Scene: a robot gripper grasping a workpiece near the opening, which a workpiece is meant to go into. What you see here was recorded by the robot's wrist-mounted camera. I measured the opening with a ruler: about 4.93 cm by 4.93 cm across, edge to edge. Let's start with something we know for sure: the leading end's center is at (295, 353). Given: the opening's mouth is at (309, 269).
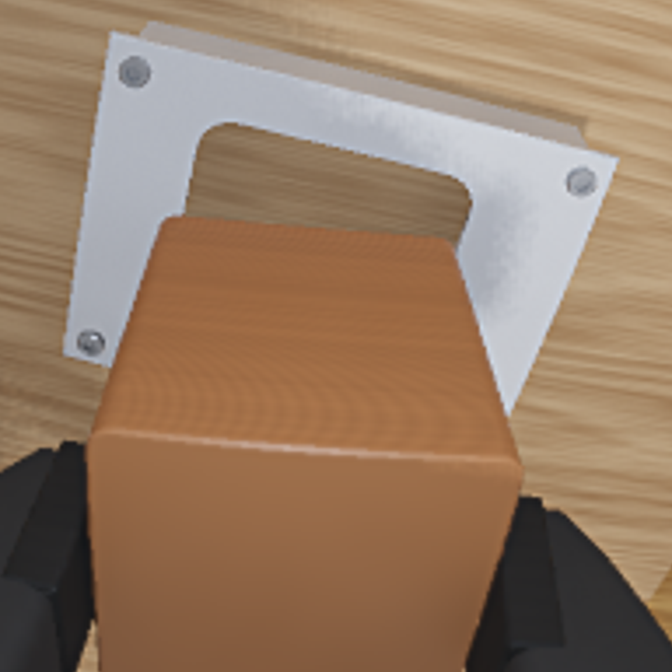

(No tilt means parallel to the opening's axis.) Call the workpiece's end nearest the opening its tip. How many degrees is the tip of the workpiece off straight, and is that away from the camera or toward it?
3.7°, away from the camera

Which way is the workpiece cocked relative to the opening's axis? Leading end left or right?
Left

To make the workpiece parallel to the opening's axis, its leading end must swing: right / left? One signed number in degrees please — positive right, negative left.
2.8

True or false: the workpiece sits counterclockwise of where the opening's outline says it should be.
True.

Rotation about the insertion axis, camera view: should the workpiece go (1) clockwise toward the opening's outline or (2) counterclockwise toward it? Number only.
1

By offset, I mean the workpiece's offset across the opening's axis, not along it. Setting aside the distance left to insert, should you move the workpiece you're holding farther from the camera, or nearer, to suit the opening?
Farther

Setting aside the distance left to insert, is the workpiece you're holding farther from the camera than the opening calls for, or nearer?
Nearer

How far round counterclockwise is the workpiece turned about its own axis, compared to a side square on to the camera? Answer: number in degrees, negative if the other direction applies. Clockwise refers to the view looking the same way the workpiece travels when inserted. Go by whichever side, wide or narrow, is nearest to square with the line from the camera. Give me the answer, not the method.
-4.1
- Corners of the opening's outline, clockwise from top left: (203, 114), (481, 182), (401, 400), (156, 344)
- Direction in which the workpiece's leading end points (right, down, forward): [0.02, -0.34, 0.94]
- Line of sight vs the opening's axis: 30.8°
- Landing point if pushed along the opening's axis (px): (307, 248)
